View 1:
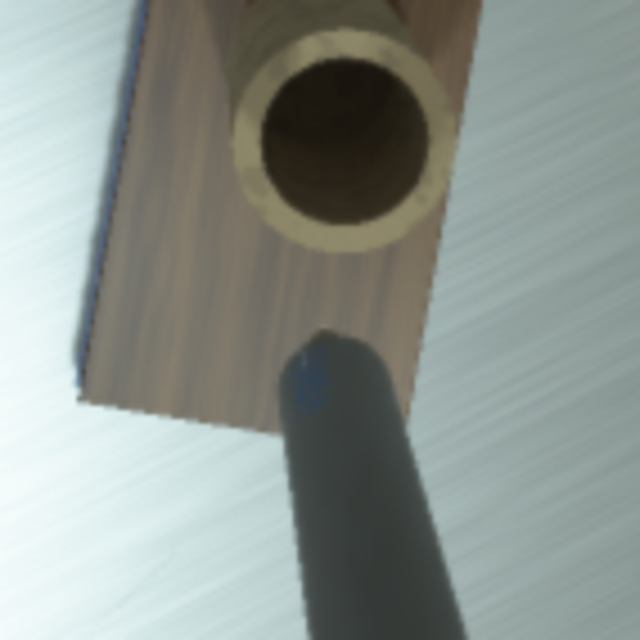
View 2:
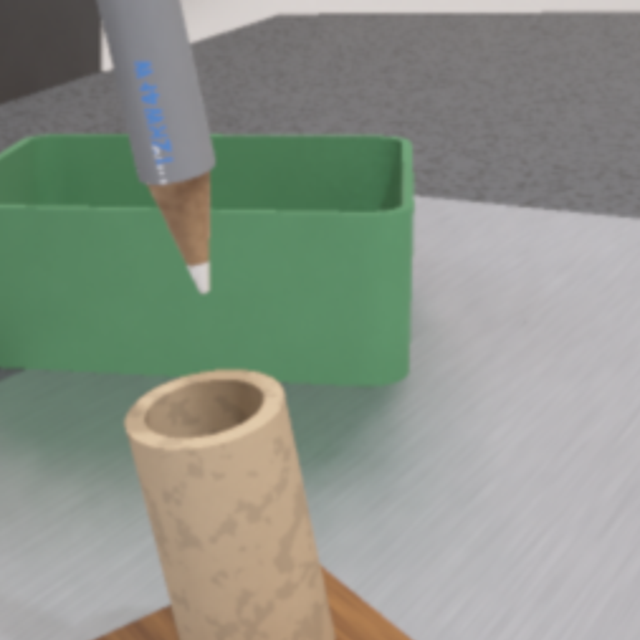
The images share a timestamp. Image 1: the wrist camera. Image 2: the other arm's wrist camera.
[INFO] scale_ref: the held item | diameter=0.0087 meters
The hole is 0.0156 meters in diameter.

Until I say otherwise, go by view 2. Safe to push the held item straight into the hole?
Not yet. Shift the held item 3.2 mm left and 11.3 mm away from the camera. Then guide it straight in.
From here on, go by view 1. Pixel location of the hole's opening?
(344, 141)
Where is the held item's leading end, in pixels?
(322, 331)
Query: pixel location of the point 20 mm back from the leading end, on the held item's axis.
(340, 416)
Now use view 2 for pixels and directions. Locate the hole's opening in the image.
(203, 407)
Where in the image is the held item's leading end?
(204, 291)
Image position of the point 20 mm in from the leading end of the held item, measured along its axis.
(167, 126)
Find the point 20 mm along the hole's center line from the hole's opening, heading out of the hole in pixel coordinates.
(170, 264)
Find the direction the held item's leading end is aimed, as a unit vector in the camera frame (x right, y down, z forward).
[0.24, 0.92, 0.30]
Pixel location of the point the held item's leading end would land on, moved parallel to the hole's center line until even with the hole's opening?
(238, 443)
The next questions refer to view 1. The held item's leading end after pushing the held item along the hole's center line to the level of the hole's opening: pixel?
(308, 263)
